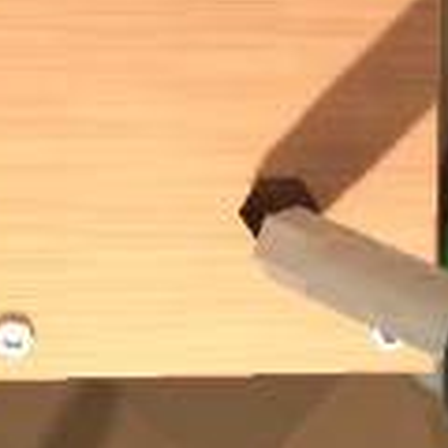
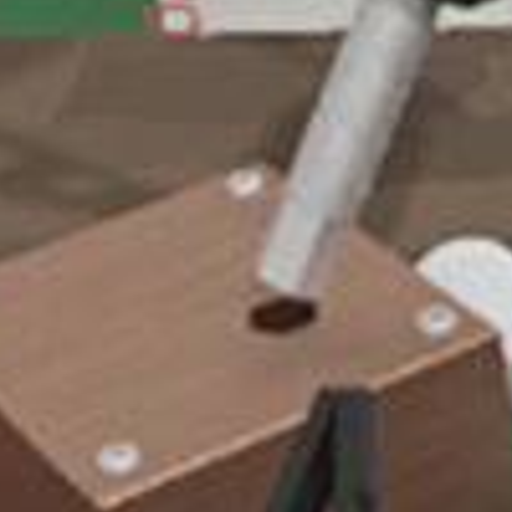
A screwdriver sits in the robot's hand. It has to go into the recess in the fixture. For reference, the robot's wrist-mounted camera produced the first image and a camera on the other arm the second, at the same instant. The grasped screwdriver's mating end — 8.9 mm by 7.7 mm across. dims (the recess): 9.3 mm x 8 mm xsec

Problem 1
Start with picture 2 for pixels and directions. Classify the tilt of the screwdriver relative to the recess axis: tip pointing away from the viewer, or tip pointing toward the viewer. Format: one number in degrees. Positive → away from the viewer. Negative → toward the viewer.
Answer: -17

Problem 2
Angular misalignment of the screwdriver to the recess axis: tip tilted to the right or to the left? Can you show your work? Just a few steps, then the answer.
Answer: Tip at (286, 286)
30 mm back along its center line: (384, 47)
If it were straight, that would be at (252, 54)
The difference has a component of 133.8 px to the right
At about 8.95 px/mm, that's 133.8 / 8.95 = 14.9 mm
Its back end leans asin(14.9 / 30) = 30° that way, so its tip points to the left
Answer: left

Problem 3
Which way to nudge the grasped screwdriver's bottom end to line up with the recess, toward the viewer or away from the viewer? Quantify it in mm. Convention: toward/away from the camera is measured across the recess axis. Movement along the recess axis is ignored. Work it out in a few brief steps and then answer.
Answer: Picture 2: tip at (286, 286), recess at (282, 315)
Picture 1: tip at (282, 242), recess at (280, 212)
Let g be the gap along the axis, d the offset away from picture 2's camera, and s the offset to the right in picture 2
s ≈ 0.9 mm
In picture 2 it looks 3.3 mm out along the axis: 0.86 g + 0.52 d = 3.3
In picture 1 it looks 3.3 mm out along the axis: 0.32 g - 0.8 d + 0.5 s = 3.3
Solving: g = 4.8 mm, d = -1.6 mm
Answer: 1.6 mm away

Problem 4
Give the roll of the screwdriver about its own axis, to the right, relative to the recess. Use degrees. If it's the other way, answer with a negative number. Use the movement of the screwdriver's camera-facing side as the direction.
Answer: 4
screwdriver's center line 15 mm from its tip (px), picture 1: (366, 280)
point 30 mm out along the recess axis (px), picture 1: (291, 306)
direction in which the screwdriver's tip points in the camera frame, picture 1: [-0.73, -0.33, 0.60]
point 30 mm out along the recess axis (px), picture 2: (248, 87)
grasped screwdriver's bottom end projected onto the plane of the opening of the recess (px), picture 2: (291, 321)
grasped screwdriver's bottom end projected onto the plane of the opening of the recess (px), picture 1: (280, 228)

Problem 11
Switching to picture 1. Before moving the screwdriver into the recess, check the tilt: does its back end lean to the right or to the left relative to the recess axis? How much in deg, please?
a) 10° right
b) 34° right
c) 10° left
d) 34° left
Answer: b

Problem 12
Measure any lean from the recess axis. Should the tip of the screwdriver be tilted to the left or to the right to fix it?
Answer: The tip should be tilted to the right.
